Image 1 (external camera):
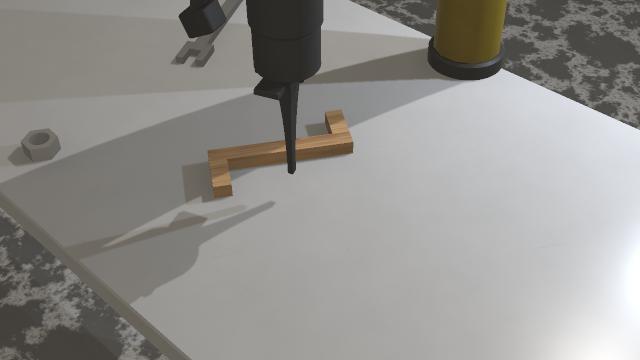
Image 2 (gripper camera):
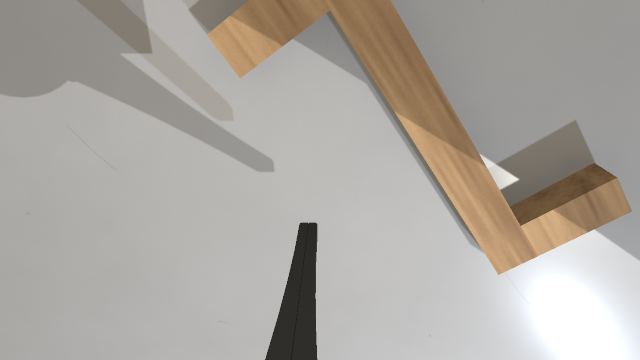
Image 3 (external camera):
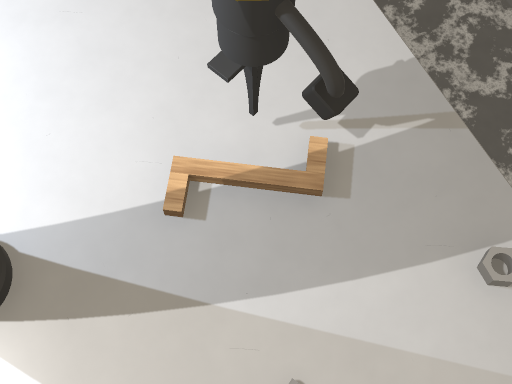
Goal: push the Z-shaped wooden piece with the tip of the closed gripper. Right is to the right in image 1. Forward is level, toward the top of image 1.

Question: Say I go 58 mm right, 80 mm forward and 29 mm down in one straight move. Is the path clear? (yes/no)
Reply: no
